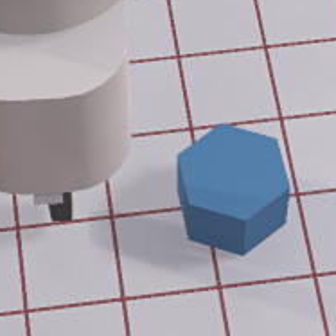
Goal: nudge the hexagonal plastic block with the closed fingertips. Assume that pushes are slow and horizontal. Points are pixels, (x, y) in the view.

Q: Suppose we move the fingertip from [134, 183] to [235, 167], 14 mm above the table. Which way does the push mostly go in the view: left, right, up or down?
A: right

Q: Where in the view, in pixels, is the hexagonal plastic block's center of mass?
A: [232, 189]

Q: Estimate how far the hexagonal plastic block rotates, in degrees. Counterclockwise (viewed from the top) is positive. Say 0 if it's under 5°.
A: -23
